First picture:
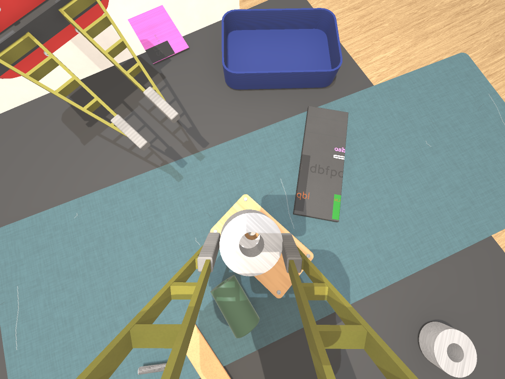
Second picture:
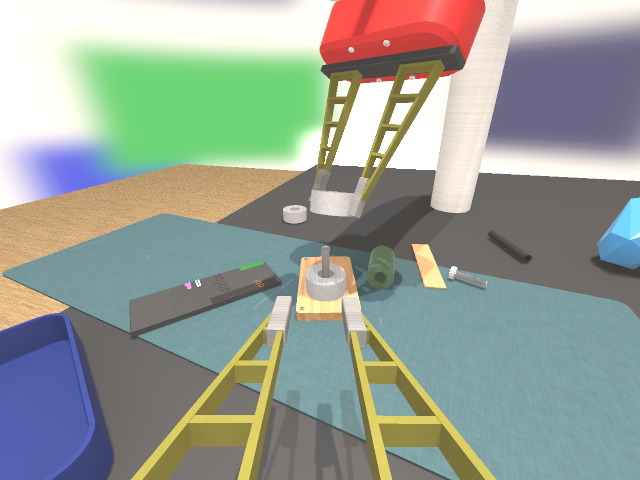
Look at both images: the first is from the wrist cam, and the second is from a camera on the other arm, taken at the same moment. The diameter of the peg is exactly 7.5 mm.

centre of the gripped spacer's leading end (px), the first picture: [248, 237]
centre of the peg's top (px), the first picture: [252, 230]
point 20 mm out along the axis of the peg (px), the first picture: [252, 230]
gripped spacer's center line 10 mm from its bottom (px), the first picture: [250, 241]
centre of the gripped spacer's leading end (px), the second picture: [332, 213]
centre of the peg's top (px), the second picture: [325, 247]
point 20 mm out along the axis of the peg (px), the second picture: [325, 227]
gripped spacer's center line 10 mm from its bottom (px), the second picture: [333, 201]
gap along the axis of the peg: 33.0 mm
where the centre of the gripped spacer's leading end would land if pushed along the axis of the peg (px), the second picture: [331, 246]
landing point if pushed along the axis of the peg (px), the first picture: [248, 237]
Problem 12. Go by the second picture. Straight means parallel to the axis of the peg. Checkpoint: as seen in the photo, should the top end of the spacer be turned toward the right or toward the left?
left
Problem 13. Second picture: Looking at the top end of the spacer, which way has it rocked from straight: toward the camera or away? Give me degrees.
Away from the camera, 14.3°
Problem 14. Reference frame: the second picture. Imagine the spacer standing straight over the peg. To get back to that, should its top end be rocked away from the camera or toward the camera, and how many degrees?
Toward the camera, 14.3 degrees.
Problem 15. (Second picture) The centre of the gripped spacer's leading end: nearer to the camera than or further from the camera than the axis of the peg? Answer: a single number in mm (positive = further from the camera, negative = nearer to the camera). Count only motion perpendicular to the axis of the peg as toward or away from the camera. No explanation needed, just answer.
2.0
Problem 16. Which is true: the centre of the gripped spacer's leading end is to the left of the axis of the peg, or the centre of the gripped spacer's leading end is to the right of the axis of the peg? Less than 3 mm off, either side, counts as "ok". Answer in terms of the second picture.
right
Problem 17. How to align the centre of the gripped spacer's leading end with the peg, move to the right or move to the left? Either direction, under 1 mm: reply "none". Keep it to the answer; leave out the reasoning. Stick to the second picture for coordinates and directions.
left
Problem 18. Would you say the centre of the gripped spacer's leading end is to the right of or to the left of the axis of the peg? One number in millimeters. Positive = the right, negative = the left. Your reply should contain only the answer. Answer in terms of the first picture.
-2.7
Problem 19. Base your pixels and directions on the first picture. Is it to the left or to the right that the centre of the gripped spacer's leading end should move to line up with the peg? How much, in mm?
right, 2.7 mm
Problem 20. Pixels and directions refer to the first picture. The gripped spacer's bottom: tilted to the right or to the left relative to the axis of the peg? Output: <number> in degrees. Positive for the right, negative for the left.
-6.2
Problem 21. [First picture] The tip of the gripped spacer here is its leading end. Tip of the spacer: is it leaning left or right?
Left.
